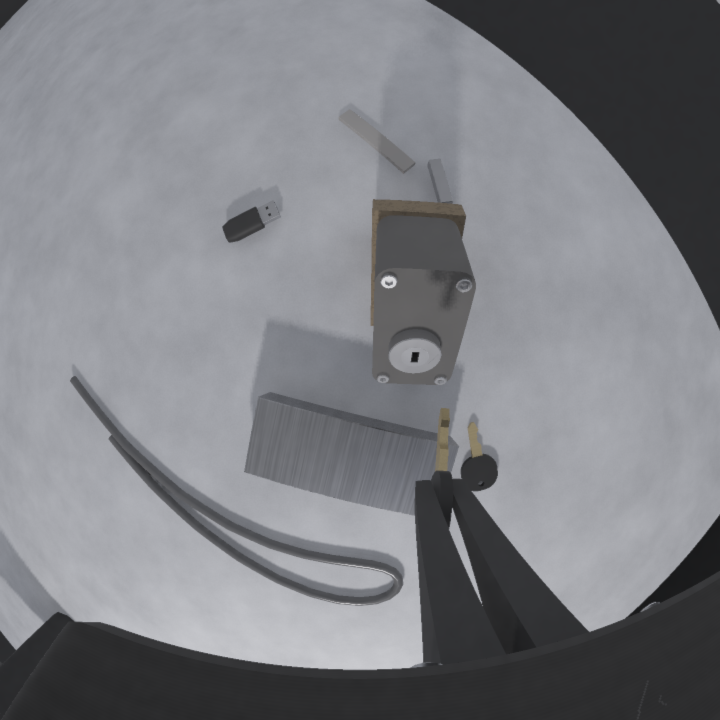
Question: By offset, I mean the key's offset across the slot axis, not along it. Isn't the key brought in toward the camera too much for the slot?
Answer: Yes

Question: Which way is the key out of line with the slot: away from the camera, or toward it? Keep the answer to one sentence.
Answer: It is out of line toward the camera.

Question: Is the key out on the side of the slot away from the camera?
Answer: No

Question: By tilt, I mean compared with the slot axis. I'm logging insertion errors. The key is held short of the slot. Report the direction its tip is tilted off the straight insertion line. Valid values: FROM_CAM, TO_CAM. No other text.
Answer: TO_CAM

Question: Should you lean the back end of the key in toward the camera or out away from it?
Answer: toward

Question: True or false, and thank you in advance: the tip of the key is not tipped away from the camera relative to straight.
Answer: True

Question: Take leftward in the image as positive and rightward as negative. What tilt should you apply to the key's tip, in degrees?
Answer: 7°

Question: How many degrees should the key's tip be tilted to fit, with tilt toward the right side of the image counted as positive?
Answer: -7°

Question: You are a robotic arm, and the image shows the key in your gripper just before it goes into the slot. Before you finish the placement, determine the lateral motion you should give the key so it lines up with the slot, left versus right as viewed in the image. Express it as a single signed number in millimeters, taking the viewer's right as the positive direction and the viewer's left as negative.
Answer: -10.0 mm
